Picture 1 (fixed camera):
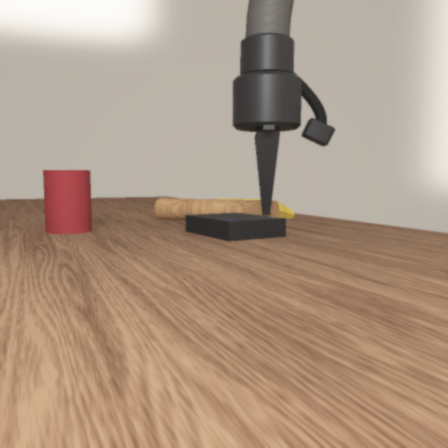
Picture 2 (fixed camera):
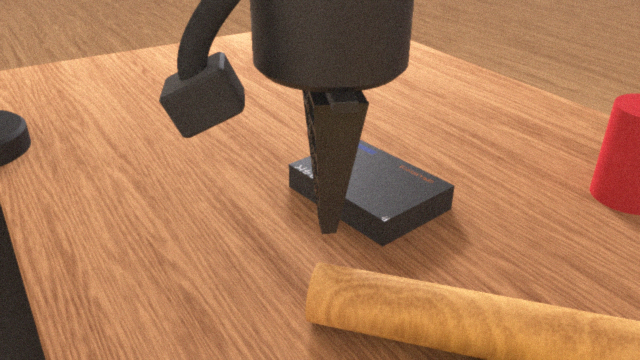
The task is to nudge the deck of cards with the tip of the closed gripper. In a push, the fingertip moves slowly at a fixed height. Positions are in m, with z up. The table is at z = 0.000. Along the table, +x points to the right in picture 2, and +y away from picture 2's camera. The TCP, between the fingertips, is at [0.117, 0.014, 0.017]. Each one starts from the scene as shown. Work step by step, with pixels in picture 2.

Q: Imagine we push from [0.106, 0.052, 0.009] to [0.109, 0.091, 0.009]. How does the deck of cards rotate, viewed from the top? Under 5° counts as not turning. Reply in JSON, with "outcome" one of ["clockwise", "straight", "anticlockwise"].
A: Center of mass: [368, 186]
Path: [309, 205] to [315, 177]
Looking along the push, its line passes 0.039 m left of the center of mass.
Pushing on the left turns it clockwise.
Answer: {"outcome": "clockwise"}

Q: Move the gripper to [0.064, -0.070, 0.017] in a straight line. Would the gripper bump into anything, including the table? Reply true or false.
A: Path of the gripper's tip: [327, 227] to [221, 324]
Height above the table: 0.017 m to 0.017 m
Nothing is in the way.
Answer: false
